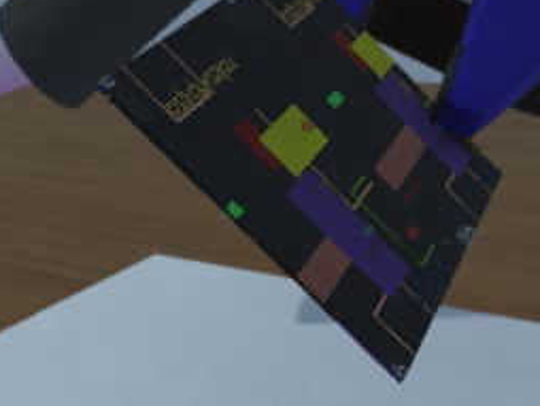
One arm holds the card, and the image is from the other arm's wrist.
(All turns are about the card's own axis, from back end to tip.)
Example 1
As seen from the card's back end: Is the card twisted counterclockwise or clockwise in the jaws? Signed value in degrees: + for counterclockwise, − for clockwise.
17
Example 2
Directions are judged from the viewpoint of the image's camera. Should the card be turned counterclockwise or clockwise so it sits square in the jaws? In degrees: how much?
Counterclockwise, 17 degrees
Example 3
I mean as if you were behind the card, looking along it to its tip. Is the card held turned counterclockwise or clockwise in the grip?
Counterclockwise
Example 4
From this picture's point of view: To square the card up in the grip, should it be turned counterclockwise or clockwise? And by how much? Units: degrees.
Counterclockwise, 17 degrees
